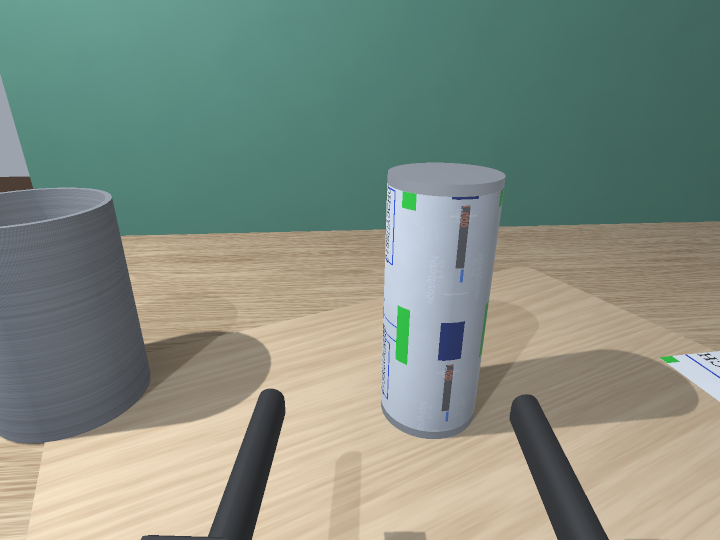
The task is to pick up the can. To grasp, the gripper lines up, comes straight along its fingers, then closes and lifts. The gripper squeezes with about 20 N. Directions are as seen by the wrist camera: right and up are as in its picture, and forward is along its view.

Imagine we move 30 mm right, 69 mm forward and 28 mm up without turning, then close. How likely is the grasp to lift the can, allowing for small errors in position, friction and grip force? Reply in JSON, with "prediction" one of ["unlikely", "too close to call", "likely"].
{"prediction": "too close to call"}

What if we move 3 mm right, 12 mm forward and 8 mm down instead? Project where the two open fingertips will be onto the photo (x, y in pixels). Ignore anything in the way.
(298, 416) and (508, 421)

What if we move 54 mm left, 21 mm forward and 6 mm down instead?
(158, 403) and (355, 407)
